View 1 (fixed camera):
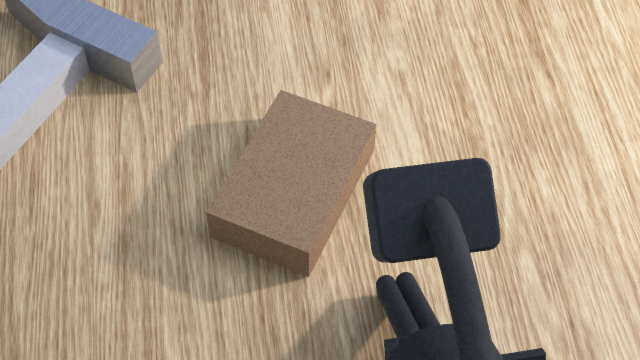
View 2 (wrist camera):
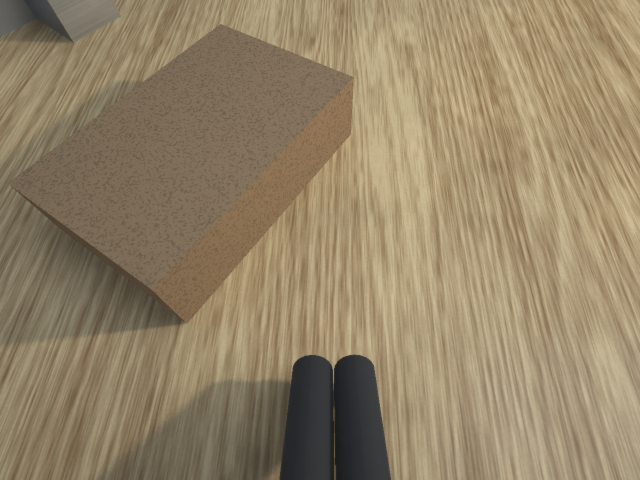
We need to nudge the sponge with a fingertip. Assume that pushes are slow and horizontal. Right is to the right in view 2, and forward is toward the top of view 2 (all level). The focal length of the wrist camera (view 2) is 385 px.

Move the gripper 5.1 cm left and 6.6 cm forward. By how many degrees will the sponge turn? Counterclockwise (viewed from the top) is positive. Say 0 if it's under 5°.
-26

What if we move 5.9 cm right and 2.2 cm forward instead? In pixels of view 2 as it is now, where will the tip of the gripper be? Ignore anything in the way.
(526, 297)

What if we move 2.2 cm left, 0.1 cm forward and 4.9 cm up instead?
(205, 309)
